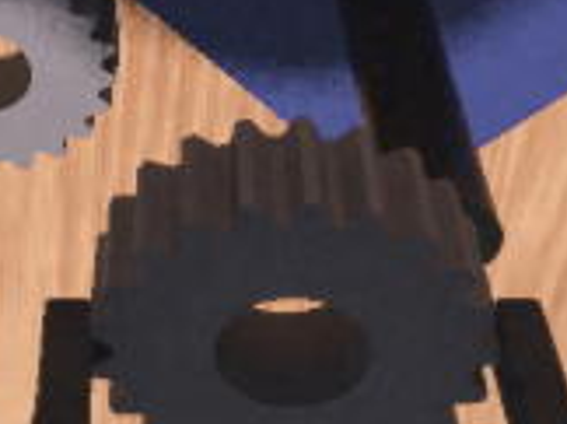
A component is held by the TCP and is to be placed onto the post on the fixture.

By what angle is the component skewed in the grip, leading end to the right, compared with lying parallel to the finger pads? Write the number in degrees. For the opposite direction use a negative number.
2
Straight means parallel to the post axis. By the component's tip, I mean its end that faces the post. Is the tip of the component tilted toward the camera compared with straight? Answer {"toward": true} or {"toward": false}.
{"toward": false}
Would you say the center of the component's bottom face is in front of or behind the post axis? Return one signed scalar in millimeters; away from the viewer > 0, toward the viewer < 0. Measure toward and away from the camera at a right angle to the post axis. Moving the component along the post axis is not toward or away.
-4.2
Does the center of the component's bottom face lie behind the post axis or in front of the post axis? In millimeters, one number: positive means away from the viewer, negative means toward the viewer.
-4.2
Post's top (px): [446, 241]
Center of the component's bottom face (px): [285, 261]
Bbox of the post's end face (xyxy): [389, 201, 504, 280]
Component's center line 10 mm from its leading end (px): [291, 342]
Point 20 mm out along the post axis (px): [492, 414]
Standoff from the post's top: 2.8 mm
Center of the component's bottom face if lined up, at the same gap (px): [452, 263]
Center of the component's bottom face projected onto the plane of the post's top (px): [282, 239]
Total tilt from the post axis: 3°
